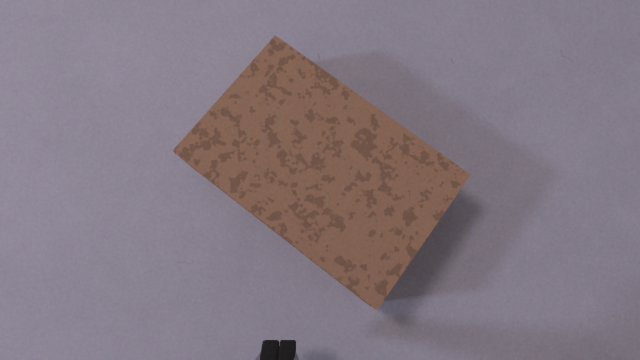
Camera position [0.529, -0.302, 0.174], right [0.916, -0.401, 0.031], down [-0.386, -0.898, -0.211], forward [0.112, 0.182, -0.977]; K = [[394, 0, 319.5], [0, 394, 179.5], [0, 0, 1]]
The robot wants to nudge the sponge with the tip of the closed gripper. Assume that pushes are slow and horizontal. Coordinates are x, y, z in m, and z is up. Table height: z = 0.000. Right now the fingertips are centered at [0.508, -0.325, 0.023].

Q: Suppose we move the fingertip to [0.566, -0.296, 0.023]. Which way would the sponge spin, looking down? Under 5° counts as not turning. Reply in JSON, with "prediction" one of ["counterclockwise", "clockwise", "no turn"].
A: {"prediction": "counterclockwise"}

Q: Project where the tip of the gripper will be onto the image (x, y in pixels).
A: [388, 210]

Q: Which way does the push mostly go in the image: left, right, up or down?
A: up

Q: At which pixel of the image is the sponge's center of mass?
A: [321, 171]

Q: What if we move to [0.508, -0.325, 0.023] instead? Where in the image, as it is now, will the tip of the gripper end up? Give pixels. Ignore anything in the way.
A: [278, 348]

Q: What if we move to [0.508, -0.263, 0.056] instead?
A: [194, 172]
